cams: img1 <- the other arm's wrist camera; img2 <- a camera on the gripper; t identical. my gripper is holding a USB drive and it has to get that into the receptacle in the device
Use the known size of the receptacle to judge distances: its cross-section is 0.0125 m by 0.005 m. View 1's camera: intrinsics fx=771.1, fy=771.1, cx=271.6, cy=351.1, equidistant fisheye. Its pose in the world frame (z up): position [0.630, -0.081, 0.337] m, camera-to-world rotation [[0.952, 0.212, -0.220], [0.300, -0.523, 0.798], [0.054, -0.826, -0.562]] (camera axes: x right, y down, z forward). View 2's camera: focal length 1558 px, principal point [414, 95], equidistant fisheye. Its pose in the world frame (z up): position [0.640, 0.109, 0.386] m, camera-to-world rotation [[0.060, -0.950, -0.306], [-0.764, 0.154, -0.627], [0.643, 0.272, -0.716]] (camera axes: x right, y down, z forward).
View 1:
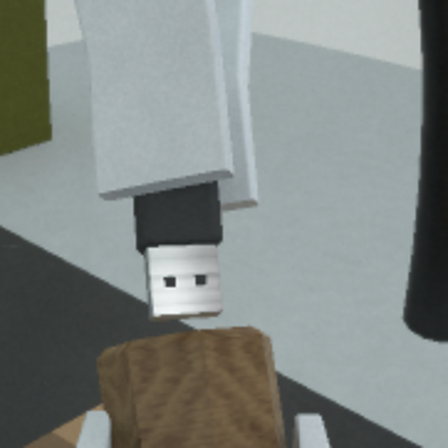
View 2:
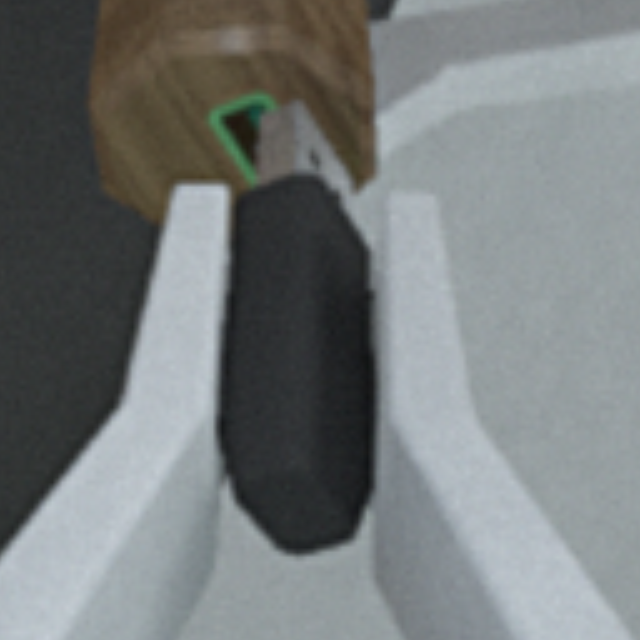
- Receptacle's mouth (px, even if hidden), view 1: [180, 338]
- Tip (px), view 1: [186, 316]
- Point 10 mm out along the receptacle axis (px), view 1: [172, 281]
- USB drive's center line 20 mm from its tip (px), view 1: [176, 203]
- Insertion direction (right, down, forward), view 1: [0.14, 0.99, -0.05]
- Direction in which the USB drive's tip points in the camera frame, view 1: [0.11, 0.99, -0.10]
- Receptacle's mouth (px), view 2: [266, 149]
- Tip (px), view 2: [307, 148]
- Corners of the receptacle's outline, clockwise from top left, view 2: [216, 116], [260, 99], [314, 181], [271, 197]
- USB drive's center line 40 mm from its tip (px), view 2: [297, 458]
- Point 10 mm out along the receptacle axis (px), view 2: [267, 216]
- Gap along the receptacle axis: 3.0 mm
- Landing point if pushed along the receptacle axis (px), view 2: [306, 129]
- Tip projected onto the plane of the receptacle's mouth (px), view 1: [188, 334]
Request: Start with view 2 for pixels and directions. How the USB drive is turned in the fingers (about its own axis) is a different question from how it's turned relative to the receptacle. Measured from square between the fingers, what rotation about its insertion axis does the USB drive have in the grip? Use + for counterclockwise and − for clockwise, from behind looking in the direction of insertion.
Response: 28°
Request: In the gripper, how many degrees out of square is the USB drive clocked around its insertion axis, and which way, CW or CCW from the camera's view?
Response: 28° CCW
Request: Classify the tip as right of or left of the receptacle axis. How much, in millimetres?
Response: Right, 4.2 mm
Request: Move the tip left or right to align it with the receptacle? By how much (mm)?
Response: Left, 4.2 mm
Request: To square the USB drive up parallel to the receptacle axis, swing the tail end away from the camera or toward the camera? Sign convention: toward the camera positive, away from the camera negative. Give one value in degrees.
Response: -2
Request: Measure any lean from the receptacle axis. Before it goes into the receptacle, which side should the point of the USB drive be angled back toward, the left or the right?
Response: It should be angled back toward the left.
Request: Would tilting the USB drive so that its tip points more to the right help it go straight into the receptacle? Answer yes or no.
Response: no
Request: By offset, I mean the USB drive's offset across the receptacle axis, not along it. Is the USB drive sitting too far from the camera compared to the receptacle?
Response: No
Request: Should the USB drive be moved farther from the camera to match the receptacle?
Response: Yes
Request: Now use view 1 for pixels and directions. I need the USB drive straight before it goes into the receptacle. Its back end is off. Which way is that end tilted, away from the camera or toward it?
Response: Away from the camera.
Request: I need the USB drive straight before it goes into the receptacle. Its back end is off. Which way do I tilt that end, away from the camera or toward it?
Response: Toward the camera.
